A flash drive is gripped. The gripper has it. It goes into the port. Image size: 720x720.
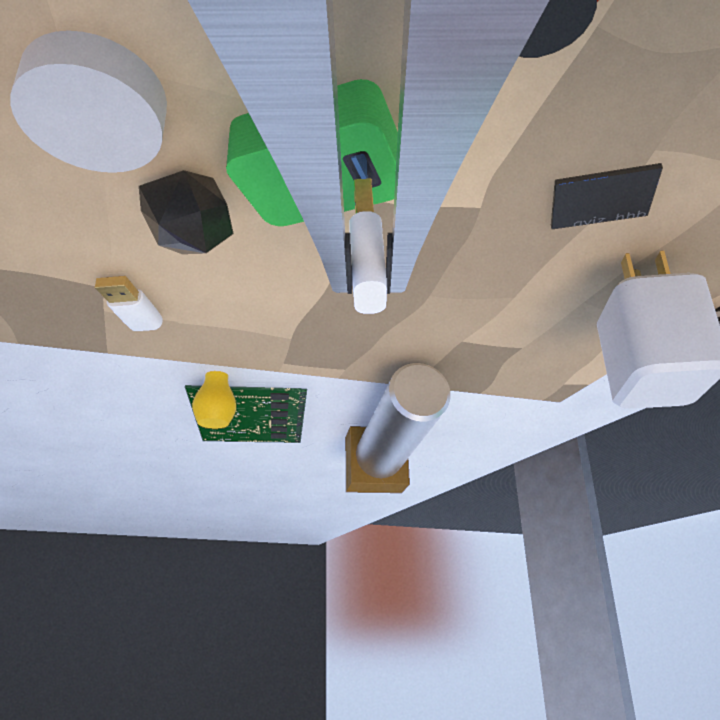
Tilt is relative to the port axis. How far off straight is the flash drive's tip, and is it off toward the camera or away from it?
2.0°, away from the camera
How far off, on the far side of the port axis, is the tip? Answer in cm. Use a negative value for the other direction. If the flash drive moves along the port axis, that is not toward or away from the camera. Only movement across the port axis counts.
-0.01
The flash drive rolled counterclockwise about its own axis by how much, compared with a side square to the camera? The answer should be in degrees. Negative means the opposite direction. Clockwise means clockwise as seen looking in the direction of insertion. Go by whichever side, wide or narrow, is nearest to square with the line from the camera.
-2.2
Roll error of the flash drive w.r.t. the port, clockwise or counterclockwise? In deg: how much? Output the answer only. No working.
clockwise, 18.6°
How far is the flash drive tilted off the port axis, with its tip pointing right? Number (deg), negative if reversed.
-1.9
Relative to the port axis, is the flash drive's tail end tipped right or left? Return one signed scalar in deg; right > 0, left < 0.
1.9
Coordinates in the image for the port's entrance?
(362, 171)
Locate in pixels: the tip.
(362, 194)
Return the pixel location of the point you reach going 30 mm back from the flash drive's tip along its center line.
(369, 287)
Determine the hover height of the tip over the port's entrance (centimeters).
0.80 cm
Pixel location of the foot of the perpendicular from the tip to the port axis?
(363, 194)
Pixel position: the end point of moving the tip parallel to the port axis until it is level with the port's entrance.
(362, 170)
